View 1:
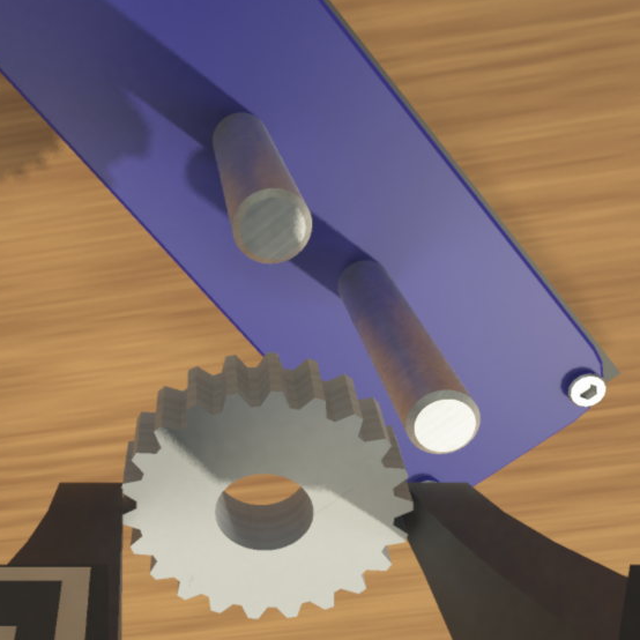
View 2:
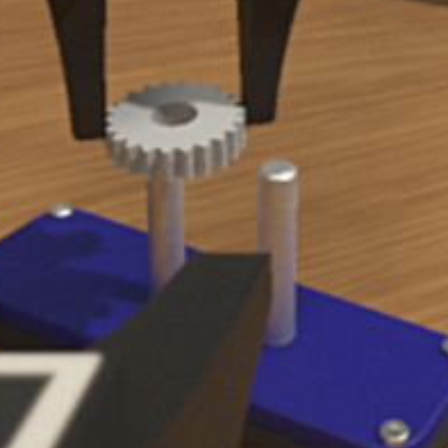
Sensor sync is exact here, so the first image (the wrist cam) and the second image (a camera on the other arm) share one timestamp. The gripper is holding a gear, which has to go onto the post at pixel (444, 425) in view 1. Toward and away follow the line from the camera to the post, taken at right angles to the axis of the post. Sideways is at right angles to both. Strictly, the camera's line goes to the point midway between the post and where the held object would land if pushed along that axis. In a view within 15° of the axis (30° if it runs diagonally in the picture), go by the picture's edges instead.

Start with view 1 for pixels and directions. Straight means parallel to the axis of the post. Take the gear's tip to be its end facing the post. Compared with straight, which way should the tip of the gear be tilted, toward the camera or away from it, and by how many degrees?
Away from the camera, 4°
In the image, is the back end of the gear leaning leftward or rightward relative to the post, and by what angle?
Leftward, 4°
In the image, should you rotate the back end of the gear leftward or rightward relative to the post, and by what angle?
Rightward, 4°
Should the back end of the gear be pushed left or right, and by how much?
Right, 4°
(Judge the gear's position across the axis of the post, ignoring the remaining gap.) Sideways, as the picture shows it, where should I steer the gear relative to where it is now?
Further right
